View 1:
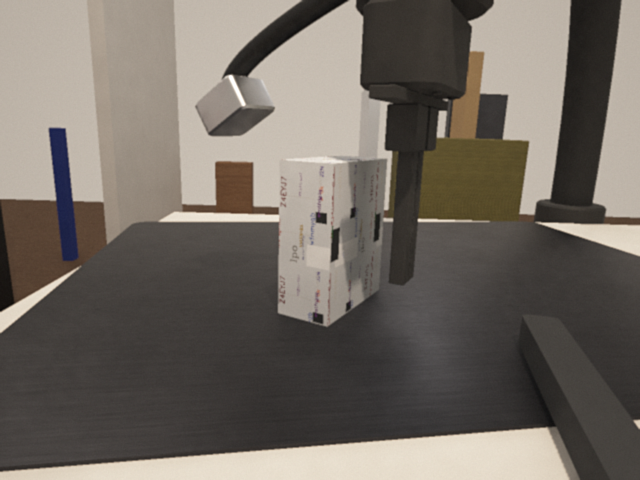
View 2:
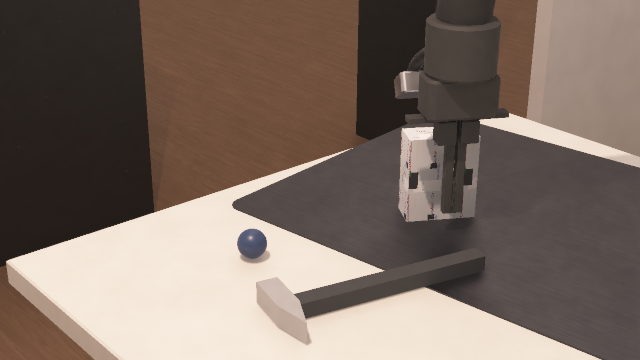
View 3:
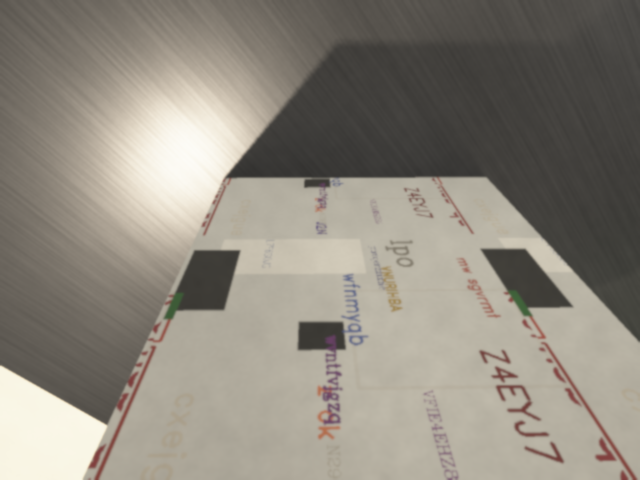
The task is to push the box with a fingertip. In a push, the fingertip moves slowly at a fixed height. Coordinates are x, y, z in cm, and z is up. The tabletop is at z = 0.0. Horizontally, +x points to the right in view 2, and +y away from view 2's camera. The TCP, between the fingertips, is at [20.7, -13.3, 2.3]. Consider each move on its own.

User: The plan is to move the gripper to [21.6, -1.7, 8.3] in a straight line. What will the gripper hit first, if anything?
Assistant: The box

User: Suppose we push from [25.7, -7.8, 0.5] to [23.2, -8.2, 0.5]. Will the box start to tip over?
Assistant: No.
